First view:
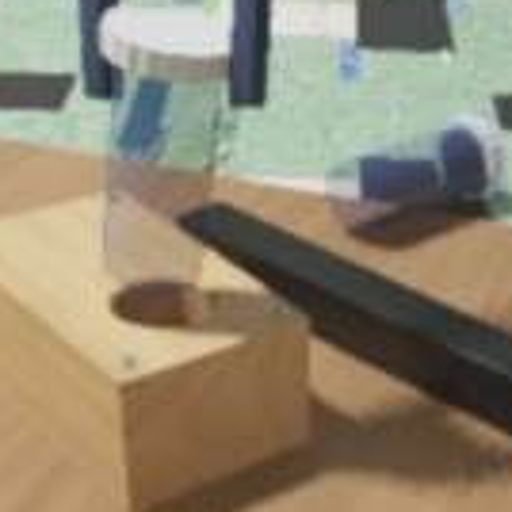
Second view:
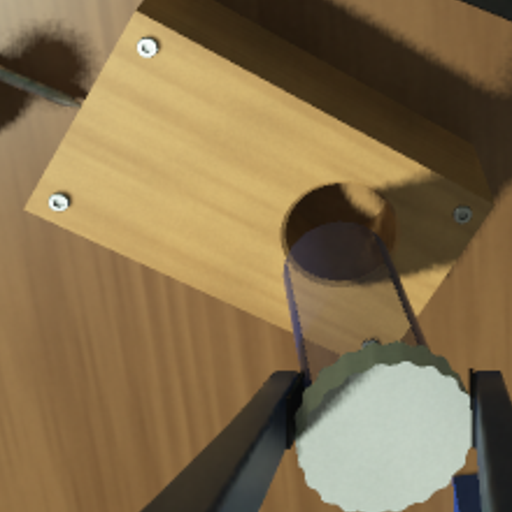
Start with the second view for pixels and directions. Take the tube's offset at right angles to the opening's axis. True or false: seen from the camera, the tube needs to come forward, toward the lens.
True
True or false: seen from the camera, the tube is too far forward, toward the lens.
False
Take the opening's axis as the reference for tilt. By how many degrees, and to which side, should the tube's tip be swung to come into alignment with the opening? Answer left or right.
8 degrees, right
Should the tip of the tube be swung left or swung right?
It should be swung right.
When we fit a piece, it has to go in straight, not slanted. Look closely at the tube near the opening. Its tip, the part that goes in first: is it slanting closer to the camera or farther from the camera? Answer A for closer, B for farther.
B
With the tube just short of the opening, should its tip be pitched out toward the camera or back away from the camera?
Out toward the camera
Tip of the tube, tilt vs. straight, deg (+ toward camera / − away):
-2°
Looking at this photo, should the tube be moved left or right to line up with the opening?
It should be moved right.
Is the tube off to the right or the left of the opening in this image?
The left
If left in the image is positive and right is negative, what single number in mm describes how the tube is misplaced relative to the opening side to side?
+1.1 mm
